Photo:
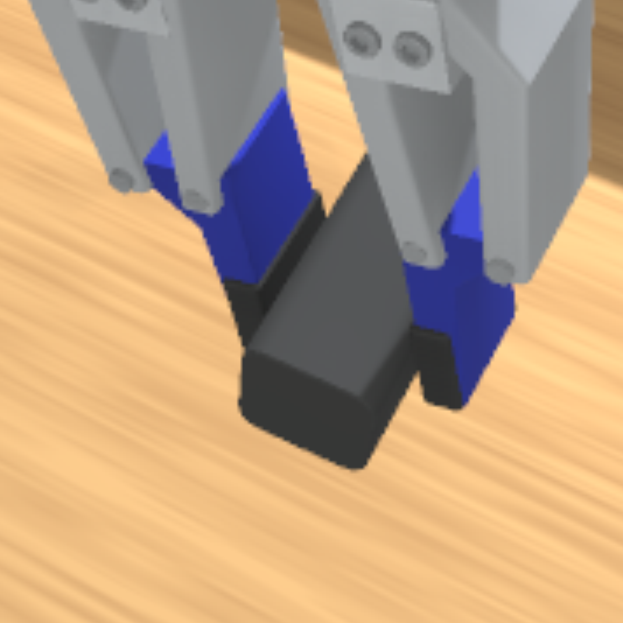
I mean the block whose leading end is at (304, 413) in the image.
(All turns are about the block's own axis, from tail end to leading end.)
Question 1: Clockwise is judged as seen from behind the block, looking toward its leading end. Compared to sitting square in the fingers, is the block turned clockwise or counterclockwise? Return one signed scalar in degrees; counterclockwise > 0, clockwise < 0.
+17
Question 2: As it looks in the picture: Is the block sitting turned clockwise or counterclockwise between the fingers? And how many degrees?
17 degrees clockwise
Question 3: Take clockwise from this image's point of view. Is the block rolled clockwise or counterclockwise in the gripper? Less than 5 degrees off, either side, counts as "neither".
clockwise
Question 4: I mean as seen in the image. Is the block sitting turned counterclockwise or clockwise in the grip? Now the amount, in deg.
17 degrees clockwise
